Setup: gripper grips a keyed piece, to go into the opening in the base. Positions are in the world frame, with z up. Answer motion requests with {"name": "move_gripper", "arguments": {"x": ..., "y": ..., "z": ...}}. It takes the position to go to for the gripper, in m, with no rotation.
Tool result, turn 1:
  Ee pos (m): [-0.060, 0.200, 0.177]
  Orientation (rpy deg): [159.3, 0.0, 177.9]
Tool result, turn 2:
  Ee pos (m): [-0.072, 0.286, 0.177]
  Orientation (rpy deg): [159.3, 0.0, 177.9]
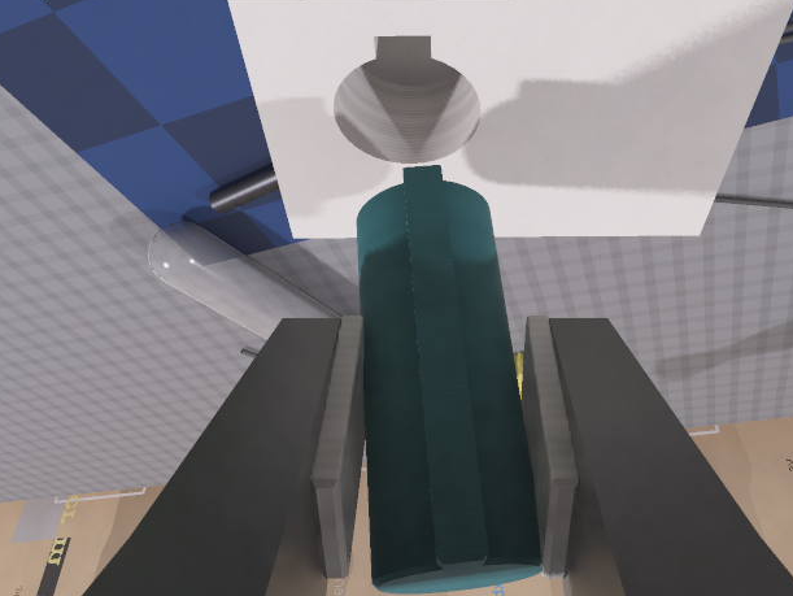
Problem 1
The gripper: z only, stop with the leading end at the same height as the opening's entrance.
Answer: {"name": "move_gripper", "arguments": {"x": -0.072, "y": 0.286, "z": 0.165}}
